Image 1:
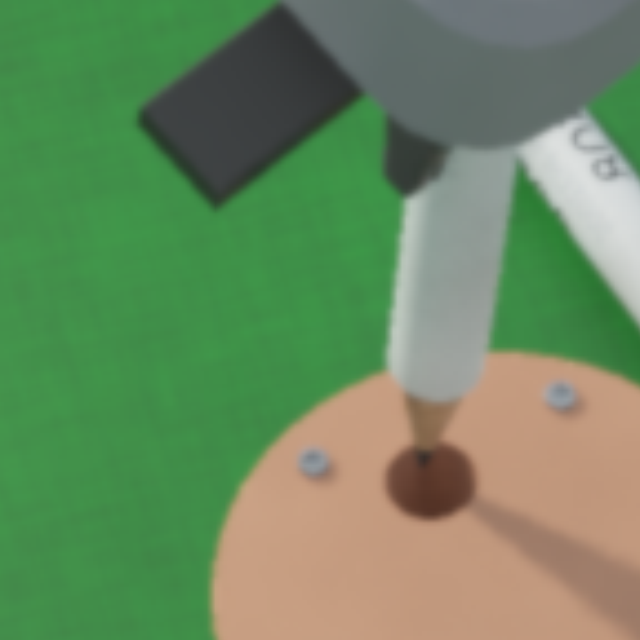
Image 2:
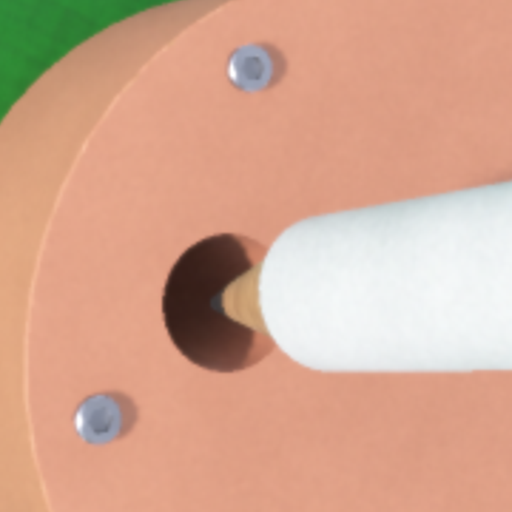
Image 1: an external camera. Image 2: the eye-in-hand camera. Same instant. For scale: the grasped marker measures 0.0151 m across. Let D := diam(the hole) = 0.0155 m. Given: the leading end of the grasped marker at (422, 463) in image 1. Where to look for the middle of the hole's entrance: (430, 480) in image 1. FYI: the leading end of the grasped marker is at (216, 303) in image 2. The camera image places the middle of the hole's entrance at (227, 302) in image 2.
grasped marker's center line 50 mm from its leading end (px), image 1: (449, 269)
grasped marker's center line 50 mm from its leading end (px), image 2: (454, 281)
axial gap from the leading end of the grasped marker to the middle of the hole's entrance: 2 mm
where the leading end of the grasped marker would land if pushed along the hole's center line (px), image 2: (209, 301)
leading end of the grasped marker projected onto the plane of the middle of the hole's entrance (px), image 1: (422, 471)
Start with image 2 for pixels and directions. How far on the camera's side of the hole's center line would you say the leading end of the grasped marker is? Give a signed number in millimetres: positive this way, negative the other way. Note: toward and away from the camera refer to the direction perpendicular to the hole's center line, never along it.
2
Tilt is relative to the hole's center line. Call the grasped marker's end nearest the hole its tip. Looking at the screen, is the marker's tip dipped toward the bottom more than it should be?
Yes
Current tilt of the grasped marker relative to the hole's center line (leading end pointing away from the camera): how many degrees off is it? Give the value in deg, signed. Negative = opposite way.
-1
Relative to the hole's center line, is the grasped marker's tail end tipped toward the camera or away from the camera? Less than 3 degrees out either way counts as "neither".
neither
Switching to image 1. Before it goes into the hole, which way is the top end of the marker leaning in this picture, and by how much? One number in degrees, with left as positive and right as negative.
-7°
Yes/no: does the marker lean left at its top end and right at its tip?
no
